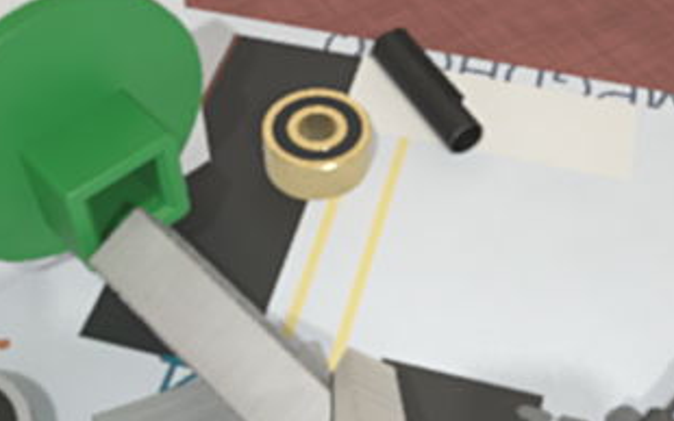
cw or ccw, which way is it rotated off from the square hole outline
ccw

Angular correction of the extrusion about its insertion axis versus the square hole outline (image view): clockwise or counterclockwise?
clockwise

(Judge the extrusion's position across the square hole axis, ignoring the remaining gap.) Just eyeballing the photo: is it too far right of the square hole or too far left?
It's too far left.

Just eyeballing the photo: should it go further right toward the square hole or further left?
It should go further right.

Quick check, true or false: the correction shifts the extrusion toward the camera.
True

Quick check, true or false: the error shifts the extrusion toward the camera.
False

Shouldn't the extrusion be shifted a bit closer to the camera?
Yes

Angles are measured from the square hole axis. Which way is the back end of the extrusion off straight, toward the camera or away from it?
Away from the camera, by 3°.

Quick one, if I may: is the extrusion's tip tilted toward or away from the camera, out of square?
Toward

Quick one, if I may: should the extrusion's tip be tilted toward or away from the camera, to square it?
Away
